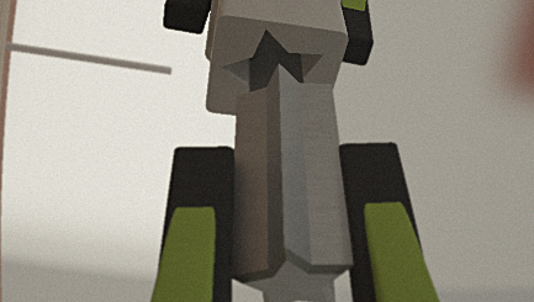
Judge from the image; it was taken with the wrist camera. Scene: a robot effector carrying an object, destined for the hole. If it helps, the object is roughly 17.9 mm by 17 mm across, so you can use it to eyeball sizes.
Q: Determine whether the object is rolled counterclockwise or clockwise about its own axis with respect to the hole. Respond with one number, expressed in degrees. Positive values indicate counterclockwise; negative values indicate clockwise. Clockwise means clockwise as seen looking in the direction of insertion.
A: 1

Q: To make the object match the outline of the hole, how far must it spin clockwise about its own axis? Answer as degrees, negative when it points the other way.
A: 1

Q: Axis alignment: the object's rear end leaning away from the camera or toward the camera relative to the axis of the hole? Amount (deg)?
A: 2° away

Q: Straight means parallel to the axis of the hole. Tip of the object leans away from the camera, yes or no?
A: No

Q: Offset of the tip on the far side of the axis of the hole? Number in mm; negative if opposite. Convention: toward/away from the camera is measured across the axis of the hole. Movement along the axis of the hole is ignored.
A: -1.5

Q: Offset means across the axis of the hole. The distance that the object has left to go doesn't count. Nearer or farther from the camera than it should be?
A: nearer
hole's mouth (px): (273, 74)
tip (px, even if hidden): (286, 98)
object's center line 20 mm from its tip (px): (289, 178)
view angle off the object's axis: 42°
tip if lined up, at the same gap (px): (274, 104)
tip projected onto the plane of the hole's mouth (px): (284, 68)
